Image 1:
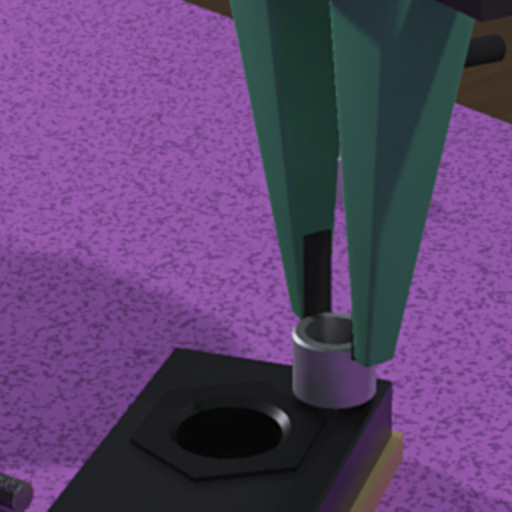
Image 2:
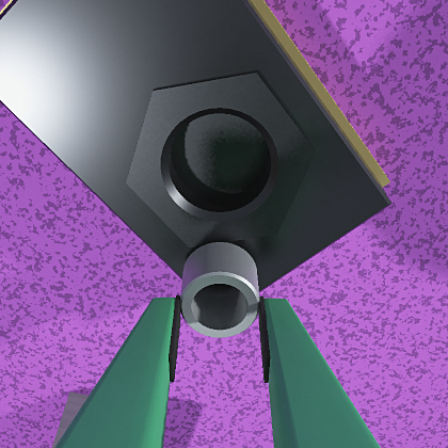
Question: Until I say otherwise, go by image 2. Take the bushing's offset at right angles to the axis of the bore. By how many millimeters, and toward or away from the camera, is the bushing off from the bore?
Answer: 30.6 mm away from the camera.
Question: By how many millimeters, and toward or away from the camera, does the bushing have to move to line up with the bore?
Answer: 30.6 mm toward the camera.
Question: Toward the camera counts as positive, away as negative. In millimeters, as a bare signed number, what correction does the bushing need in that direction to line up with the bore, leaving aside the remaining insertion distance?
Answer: 30.6
